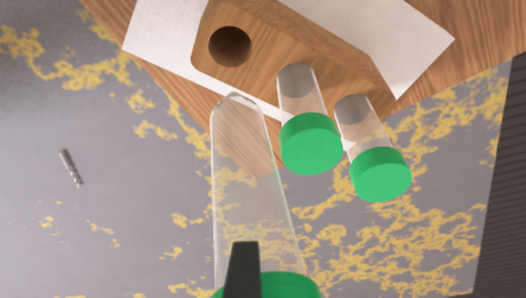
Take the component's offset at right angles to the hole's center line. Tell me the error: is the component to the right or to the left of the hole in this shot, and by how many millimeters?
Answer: To the right, 4 millimeters
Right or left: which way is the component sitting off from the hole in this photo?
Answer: right
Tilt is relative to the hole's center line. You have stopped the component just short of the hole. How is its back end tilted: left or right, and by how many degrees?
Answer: Right, 5°
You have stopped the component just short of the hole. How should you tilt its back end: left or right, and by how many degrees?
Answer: Left, 5°
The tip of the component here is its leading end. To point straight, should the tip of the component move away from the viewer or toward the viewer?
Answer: toward
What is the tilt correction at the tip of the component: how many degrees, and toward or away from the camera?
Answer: 4° toward the camera
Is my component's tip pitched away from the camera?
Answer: Yes.
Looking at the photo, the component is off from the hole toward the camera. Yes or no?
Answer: No
